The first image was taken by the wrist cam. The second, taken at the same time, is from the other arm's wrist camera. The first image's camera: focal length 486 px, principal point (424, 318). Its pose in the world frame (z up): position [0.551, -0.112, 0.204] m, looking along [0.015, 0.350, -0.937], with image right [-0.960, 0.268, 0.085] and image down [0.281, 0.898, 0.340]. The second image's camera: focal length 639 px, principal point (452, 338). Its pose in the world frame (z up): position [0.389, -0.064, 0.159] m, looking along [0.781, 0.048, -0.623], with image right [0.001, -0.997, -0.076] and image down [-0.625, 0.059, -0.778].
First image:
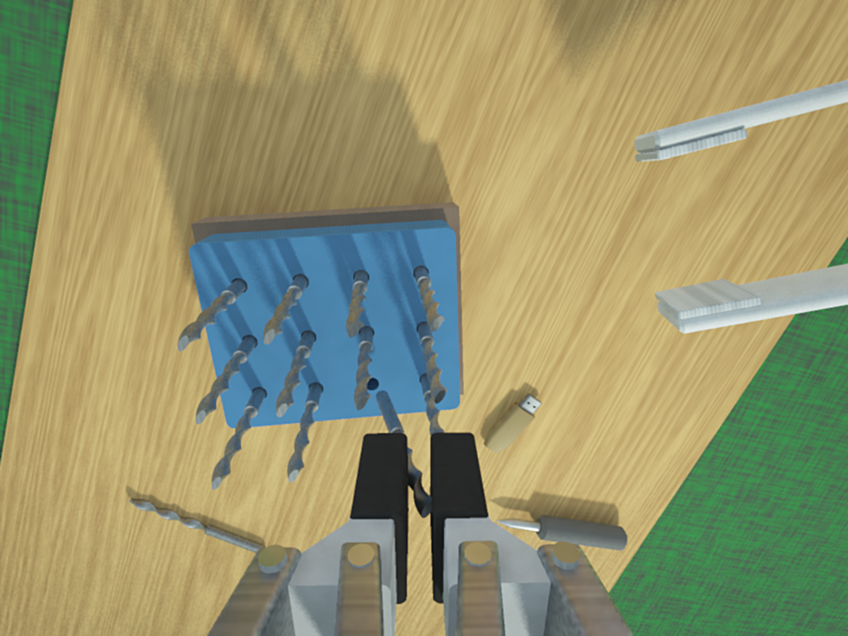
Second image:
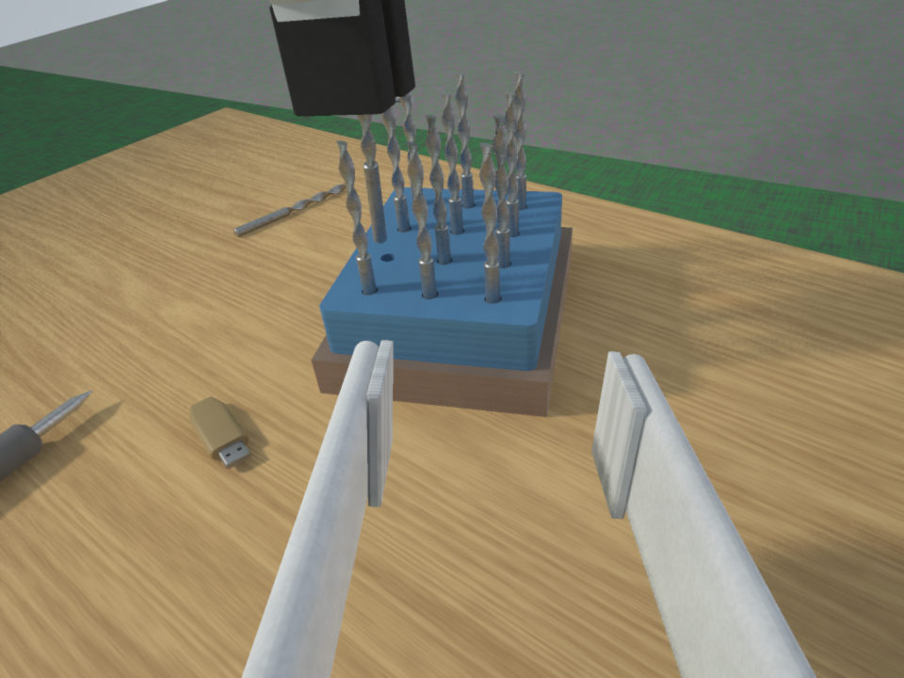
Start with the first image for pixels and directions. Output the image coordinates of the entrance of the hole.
(371, 384)
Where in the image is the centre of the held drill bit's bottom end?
(381, 395)
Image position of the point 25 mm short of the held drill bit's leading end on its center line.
(394, 428)
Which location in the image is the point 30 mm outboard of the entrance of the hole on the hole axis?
(370, 429)
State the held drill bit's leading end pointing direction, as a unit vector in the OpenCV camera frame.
[-0.24, -0.23, 0.94]
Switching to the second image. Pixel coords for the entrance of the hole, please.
(388, 257)
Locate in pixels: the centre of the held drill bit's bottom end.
(380, 239)
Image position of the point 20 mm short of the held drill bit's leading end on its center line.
(373, 189)
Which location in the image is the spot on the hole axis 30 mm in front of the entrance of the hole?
(375, 176)
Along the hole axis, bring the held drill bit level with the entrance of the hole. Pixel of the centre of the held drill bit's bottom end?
(384, 263)
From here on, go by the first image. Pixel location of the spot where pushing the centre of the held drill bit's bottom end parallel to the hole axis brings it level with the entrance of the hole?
(381, 383)
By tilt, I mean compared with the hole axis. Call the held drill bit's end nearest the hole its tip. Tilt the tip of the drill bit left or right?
Right
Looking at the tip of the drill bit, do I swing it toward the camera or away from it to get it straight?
Toward
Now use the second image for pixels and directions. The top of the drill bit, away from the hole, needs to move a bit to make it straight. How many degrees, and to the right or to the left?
1.6° to the left
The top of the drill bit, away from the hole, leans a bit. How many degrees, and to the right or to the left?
1.6° to the right
